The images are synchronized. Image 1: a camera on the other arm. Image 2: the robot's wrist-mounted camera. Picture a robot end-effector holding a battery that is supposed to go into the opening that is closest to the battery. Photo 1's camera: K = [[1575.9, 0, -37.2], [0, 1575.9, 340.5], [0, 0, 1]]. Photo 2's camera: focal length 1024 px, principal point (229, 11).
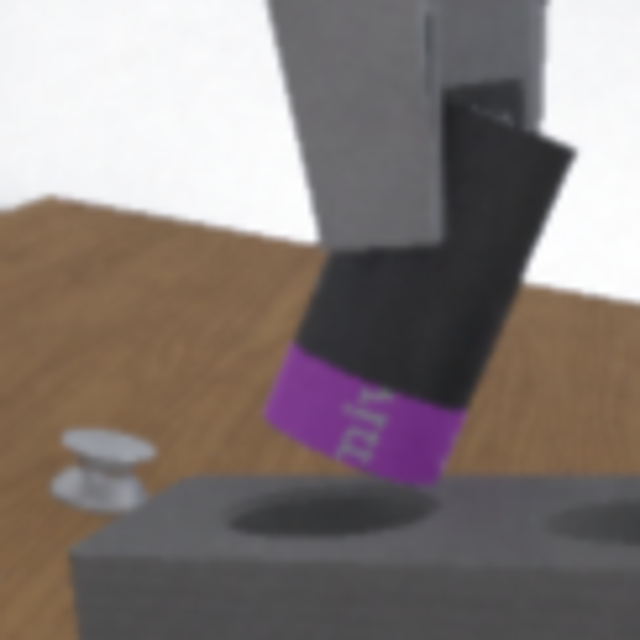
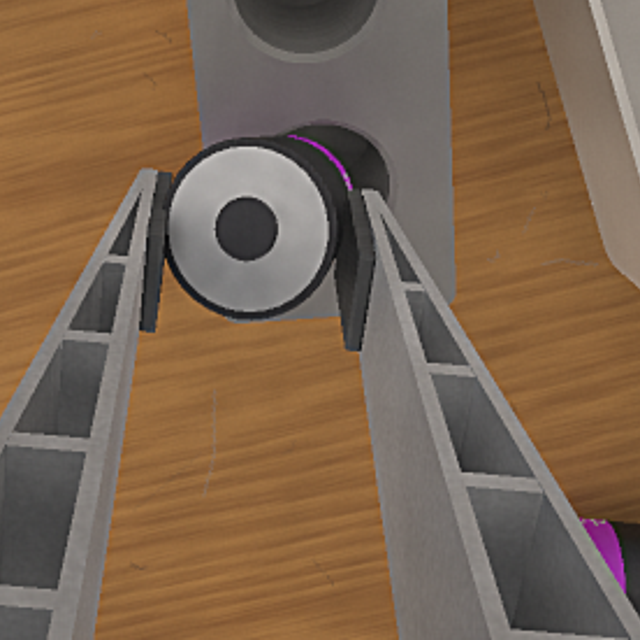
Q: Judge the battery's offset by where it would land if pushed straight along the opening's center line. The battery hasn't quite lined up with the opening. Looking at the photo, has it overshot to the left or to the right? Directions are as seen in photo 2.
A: It has overshot to the left.

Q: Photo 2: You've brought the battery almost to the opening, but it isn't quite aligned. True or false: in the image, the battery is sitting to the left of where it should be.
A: True

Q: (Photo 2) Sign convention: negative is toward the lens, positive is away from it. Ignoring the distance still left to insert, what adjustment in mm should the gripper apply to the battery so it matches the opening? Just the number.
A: 2.0

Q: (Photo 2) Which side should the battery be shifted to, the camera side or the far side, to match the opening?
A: The far side, 2.0 mm.

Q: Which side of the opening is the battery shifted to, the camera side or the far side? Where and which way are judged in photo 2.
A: The camera side, 2.0 mm.

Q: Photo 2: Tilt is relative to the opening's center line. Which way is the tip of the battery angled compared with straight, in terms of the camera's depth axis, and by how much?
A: Away from the camera, 25.6°

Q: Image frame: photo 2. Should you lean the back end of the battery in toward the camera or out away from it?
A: away

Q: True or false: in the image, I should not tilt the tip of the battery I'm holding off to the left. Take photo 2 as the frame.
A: False

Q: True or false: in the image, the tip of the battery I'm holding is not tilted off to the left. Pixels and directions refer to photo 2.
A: True

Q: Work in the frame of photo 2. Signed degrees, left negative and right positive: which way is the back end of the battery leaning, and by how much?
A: -5.9°
